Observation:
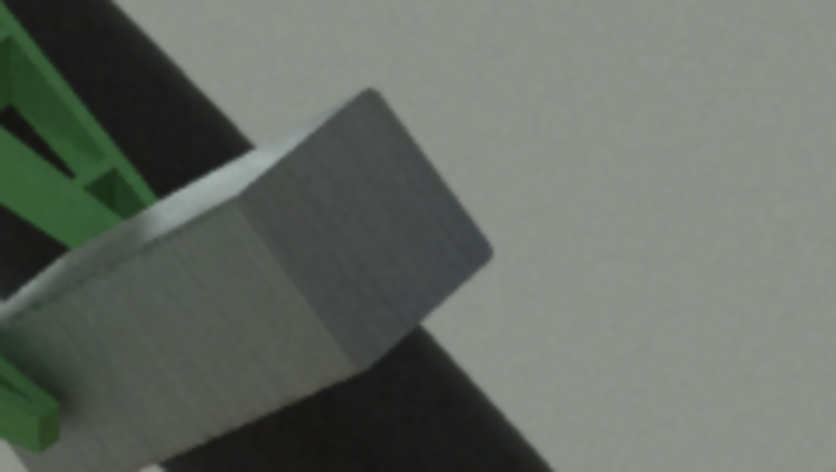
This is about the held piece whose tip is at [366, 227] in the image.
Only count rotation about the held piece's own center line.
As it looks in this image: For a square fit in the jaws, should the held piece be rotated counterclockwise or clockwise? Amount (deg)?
4 degrees clockwise

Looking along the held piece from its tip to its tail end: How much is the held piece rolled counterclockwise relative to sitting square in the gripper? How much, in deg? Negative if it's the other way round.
4

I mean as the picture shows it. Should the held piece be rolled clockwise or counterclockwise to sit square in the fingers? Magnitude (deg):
4 degrees clockwise
